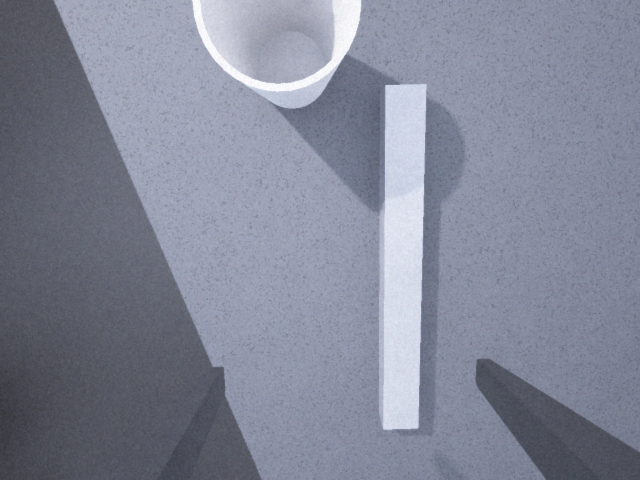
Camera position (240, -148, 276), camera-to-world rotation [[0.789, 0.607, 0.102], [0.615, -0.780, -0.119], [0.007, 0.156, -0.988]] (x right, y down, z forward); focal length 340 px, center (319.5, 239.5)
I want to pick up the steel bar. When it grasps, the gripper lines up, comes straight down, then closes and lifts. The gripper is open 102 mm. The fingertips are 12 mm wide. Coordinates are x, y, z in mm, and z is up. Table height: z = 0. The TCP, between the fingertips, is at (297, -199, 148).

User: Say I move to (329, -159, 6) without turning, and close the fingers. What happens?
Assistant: It's held firmly, and lifts cleanly.

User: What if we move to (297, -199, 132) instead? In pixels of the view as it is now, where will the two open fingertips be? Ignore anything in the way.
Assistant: (234, 358) and (459, 351)

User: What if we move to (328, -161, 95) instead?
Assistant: (335, 305) and (518, 300)
